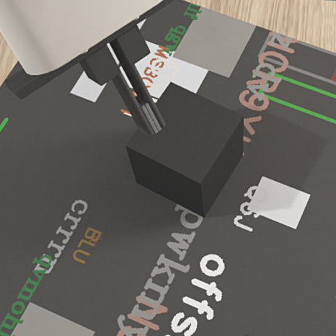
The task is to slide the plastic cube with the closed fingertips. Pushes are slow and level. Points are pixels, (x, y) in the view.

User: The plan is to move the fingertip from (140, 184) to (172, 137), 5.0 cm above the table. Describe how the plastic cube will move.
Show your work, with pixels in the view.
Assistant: In the view, it goes mostly up.
The center of mass is at (187, 150). Projected to the push's height, it's at (186, 139).
The push's line passes left of the center of mass.
Pushing up, left of the center of mass, turns it clockwise.
Answer: It slides, and turns clockwise by about 30° (seen from above).
